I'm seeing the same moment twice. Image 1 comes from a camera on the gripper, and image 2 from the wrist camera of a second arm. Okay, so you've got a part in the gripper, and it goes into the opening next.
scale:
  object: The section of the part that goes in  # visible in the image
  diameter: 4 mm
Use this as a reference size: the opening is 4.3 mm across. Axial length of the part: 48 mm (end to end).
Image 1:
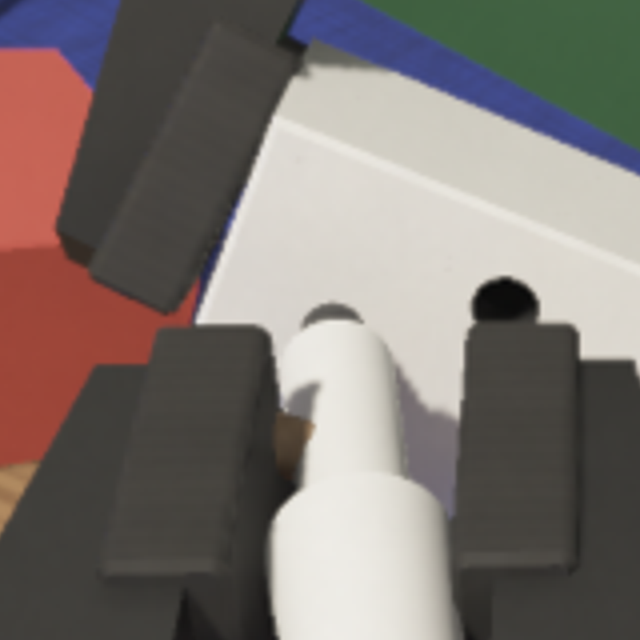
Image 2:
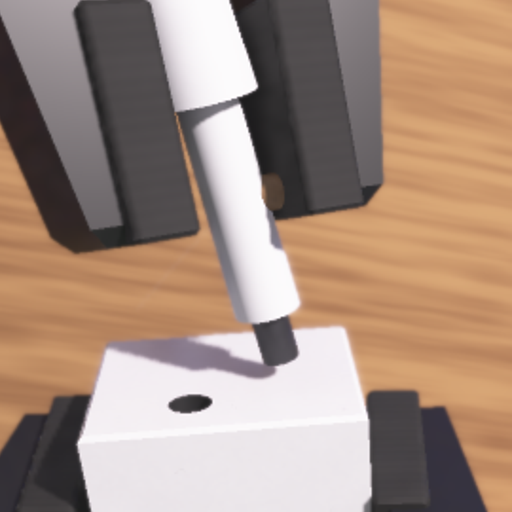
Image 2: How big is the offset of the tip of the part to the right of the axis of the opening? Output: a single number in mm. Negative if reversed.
9.8
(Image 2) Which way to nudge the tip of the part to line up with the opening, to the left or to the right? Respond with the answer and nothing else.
Left
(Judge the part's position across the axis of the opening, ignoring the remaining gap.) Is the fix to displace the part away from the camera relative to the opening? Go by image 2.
No
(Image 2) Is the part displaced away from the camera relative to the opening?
Yes
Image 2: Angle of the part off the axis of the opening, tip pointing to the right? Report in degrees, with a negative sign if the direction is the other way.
11
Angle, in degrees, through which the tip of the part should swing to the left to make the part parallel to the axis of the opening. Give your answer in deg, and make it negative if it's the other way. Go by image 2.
11
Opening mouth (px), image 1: (505, 308)
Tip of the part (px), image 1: (332, 329)
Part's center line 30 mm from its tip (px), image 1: (367, 591)
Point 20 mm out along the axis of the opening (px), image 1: (490, 438)
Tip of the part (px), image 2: (281, 358)
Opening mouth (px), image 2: (190, 403)
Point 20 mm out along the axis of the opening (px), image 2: (162, 204)
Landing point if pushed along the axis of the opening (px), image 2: (283, 377)
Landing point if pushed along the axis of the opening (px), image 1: (336, 316)
